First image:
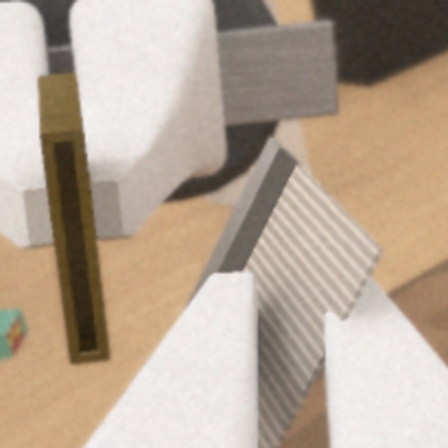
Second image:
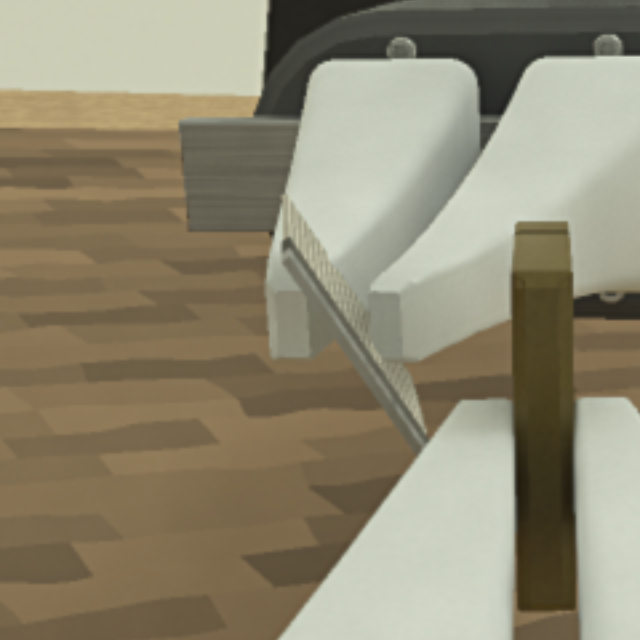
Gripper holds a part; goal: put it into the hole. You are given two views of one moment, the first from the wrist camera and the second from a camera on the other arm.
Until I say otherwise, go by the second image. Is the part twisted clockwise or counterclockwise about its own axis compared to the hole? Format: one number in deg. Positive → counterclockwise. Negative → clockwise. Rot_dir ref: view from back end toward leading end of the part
-30.8
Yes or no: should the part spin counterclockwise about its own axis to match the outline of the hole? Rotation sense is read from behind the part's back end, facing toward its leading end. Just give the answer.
yes
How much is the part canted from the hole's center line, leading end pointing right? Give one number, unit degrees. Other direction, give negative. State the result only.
8.1
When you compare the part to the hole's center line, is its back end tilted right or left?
left
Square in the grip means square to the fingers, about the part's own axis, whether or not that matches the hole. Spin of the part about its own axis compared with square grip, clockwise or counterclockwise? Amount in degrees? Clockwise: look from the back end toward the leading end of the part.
clockwise, 30.0°
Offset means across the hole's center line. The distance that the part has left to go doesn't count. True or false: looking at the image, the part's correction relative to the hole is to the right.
True
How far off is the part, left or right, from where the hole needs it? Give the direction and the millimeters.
17.6 mm left
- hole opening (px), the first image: [76, 252]
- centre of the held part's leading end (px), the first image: [225, 235]
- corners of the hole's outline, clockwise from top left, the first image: [53, 144], [72, 142], [97, 351], [80, 353]
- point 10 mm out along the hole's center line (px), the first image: [79, 286]
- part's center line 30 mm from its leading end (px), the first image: [302, 339]
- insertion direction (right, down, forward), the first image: [-0.17, -0.44, 0.88]
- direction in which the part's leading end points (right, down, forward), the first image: [-0.30, -0.41, 0.86]
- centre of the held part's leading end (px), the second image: [362, 369]
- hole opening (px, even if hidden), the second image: [544, 376]
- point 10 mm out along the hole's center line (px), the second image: [544, 351]
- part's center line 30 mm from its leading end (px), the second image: [350, 299]
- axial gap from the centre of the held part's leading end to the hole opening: 1.3 mm
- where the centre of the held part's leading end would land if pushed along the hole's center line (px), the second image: [361, 373]
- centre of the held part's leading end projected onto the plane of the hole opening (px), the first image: [223, 230]
